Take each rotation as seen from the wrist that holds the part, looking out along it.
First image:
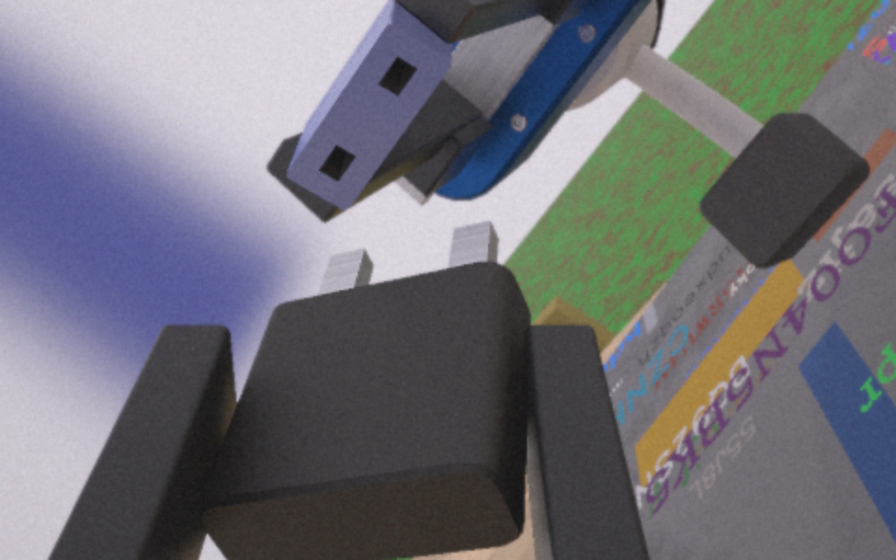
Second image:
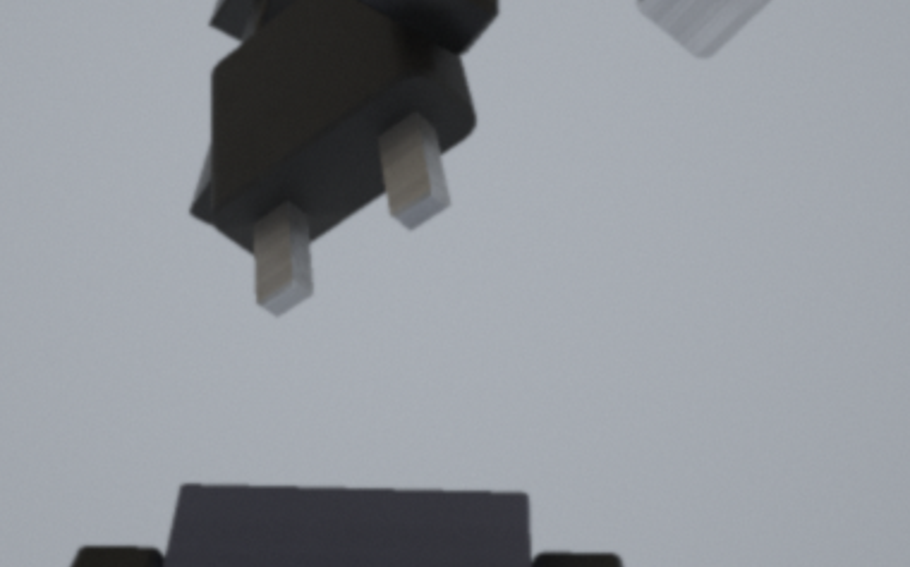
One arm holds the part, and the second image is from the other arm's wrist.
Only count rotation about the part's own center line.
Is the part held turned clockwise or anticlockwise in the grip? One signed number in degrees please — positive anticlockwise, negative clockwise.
20.2
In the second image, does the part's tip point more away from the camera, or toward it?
Toward
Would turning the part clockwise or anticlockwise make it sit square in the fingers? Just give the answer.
Clockwise
